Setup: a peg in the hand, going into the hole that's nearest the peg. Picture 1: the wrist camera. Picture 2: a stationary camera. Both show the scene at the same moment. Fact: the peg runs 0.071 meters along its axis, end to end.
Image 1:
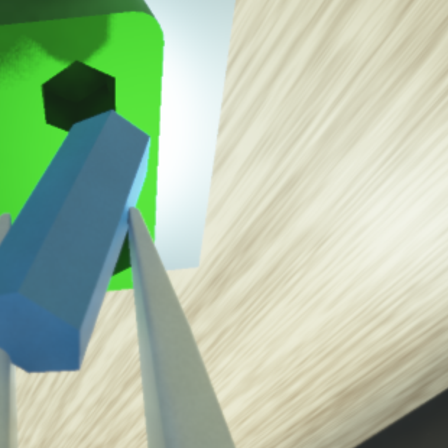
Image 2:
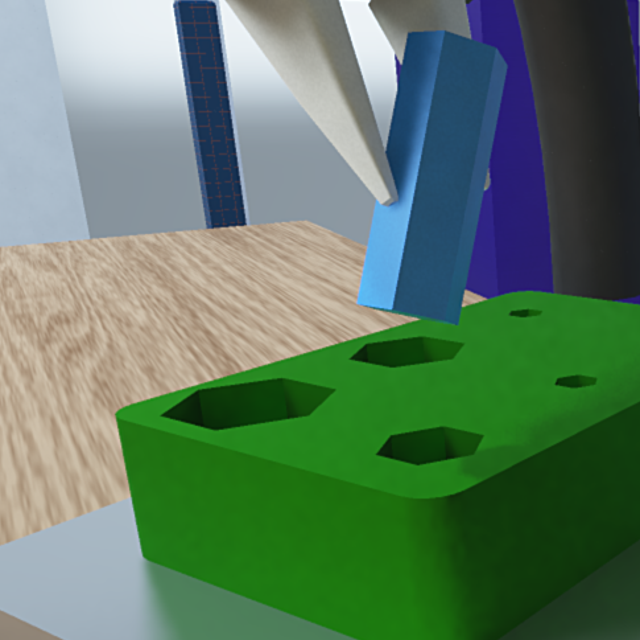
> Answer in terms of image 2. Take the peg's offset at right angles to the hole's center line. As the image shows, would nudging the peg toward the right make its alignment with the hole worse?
No
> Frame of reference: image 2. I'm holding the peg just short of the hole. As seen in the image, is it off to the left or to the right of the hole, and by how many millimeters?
To the left, 2.9 mm
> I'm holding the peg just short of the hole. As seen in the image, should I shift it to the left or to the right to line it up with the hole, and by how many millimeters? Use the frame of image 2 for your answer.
To the right, 2.9 mm
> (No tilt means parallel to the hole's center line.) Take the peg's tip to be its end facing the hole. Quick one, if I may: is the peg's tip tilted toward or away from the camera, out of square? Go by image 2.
Toward
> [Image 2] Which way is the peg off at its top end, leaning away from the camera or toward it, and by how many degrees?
Away from the camera, 15°
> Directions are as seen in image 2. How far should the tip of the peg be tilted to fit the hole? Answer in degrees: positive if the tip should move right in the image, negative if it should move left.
+15°
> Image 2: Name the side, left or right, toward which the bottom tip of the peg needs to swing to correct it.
right
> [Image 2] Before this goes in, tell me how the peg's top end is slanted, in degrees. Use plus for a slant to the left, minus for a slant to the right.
-15°
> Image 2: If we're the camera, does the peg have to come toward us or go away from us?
away from us
